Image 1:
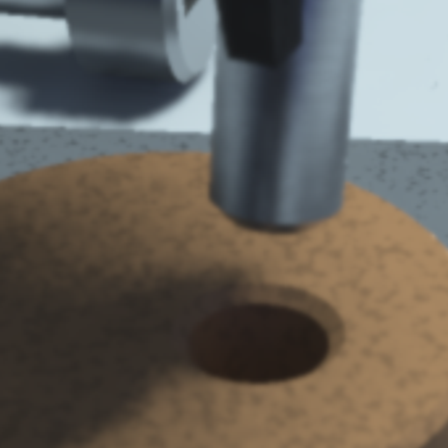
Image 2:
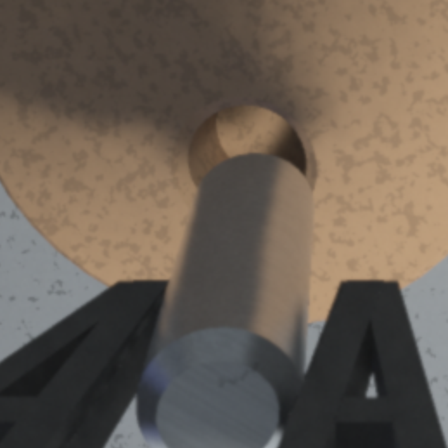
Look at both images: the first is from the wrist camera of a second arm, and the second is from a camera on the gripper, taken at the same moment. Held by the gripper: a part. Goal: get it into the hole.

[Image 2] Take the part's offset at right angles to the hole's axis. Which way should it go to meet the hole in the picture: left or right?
Left
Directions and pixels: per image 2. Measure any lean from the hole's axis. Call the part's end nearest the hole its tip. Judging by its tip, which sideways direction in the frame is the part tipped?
Left
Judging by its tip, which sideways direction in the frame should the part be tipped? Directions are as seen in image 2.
Right
